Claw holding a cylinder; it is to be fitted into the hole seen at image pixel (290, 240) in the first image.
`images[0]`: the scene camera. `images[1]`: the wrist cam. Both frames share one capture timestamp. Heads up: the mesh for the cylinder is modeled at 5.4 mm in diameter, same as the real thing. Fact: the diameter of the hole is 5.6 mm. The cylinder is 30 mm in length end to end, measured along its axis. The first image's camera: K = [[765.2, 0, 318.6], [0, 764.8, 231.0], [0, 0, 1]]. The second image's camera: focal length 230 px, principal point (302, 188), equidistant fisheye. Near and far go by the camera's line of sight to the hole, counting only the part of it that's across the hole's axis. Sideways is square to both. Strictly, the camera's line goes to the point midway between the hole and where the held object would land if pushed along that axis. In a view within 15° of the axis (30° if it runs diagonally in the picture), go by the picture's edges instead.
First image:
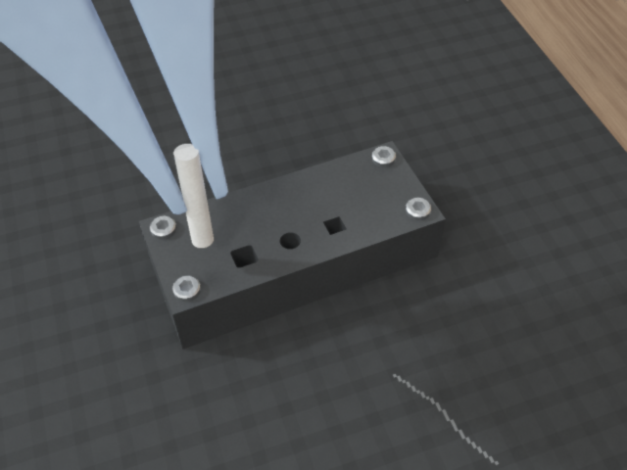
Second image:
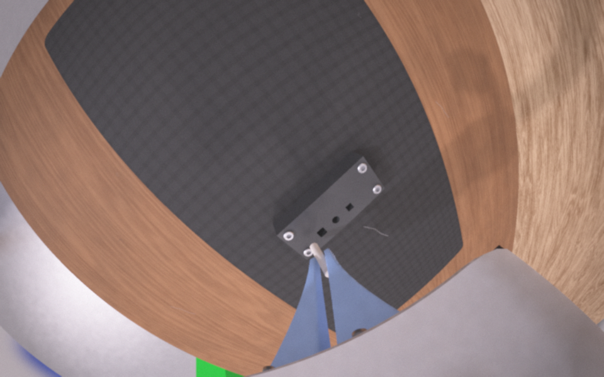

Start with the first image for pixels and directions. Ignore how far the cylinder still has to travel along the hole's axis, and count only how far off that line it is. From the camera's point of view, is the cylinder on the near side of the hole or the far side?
The near side.
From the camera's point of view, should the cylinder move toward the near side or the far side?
Toward the far side.
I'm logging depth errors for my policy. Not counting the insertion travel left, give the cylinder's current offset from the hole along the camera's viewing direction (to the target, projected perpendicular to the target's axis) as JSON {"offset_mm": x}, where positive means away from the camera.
{"offset_mm": -3.0}
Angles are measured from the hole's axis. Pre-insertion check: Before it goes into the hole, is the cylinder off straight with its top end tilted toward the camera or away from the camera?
Its top end is tilted 3° away from the camera.
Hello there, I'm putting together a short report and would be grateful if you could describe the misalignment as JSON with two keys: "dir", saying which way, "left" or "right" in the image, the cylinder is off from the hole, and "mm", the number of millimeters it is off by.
{"dir": "left", "mm": 22.3}
